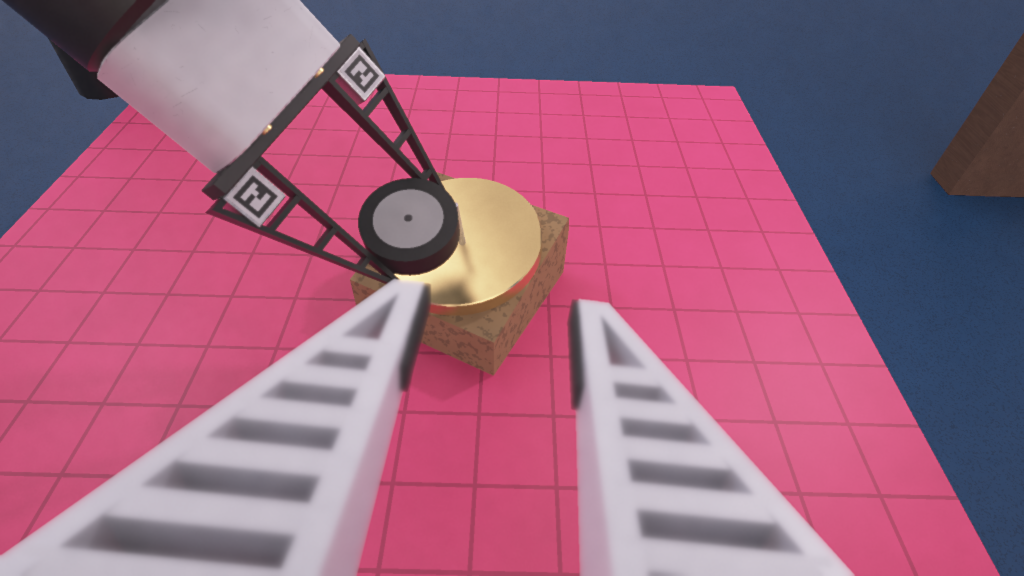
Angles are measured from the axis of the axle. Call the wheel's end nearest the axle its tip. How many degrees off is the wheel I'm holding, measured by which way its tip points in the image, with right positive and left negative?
-2°
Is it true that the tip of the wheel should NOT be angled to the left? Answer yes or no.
yes
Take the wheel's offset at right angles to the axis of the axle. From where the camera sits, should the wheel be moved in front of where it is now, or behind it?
behind
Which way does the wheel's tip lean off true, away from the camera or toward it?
Away
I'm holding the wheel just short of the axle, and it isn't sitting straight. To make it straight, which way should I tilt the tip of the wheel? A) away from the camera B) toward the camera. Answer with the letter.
B
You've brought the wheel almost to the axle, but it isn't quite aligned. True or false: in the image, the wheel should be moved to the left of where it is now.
False
